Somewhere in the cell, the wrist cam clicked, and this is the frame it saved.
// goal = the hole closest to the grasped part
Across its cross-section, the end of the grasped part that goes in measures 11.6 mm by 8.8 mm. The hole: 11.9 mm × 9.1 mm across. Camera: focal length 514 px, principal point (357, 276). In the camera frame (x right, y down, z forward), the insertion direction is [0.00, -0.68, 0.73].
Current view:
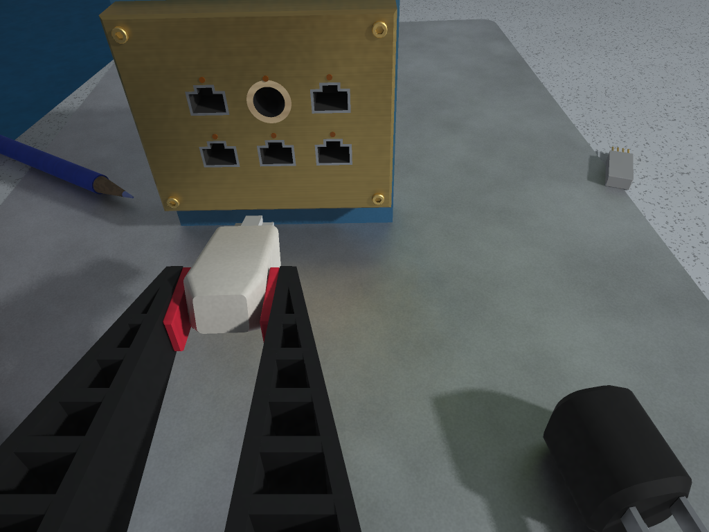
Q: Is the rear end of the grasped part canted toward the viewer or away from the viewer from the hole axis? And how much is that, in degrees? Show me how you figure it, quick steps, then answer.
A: If it were straight, the grasped part would be seen about 39° from end-on
It's seen about 20° from end-on
Its rear end leans 39 - 20 = 19° toward the viewer, so its leading end points away from the viewer
Answer: 19° toward
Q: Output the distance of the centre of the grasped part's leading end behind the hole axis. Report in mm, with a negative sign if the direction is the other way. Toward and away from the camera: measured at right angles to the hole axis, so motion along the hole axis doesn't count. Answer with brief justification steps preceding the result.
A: Leading end at (255, 232), hole at (276, 155)
Gap along the axis ≈ 46.7 mm
Pushed straight in, it lands at (273, 156)
Its miss has a component of 1.2 px away from the viewer
Scale that way ≈ 2.31 px/mm
Offset = 1.2 / 2.31 = 0.5 mm
Answer: 0.5
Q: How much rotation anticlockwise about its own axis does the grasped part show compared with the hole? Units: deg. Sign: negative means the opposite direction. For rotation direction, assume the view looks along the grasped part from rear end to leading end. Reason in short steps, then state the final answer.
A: Across its leading end, its midline runs from (237, 233) to (274, 232)
Matched to the hole, that would run from (237, 233) to (274, 231)
So it's rolled about 1° clockwise
Answer: -1
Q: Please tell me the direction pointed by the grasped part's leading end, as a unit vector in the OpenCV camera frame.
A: [-0.05, -0.39, 0.92]
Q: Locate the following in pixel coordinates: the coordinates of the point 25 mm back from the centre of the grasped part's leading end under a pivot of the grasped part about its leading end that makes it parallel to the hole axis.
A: (242, 288)
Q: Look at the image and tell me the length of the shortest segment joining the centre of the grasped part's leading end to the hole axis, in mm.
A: 1.2
